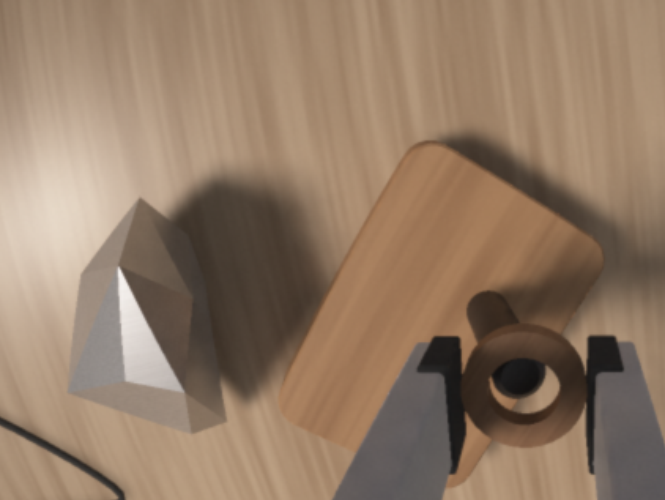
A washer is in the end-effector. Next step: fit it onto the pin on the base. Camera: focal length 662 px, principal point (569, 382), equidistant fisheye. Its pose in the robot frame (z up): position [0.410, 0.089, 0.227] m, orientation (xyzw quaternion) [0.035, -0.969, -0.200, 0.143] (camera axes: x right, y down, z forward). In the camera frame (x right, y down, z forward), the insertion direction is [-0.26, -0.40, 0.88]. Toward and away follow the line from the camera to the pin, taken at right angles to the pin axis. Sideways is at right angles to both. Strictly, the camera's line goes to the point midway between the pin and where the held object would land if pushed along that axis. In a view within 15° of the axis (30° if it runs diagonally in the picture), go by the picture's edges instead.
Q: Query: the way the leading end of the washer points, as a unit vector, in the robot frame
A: [-0.25, -0.02, -0.97]
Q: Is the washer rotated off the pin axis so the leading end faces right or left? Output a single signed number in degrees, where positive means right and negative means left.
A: 13
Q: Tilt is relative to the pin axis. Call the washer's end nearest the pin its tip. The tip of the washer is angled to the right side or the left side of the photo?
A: It is angled to the right side.
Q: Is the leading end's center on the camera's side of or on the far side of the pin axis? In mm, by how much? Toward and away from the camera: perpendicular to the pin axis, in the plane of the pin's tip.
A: Camera's side, 0.8 mm
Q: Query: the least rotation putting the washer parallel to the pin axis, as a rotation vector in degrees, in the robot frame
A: [1, -14, 0]
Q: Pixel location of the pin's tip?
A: (520, 376)
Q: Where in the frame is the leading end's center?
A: (524, 381)
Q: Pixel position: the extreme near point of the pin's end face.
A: (512, 360)
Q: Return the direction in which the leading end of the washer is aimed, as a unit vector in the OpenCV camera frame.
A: [-0.02, -0.40, 0.92]
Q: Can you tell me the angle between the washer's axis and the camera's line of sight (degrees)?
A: 24°
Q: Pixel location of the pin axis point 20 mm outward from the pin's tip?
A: (538, 411)
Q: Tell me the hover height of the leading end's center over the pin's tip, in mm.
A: 4.9 mm
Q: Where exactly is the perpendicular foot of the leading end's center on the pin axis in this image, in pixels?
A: (524, 384)
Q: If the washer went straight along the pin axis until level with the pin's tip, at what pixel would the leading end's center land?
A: (520, 373)
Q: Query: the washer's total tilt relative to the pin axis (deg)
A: 14°
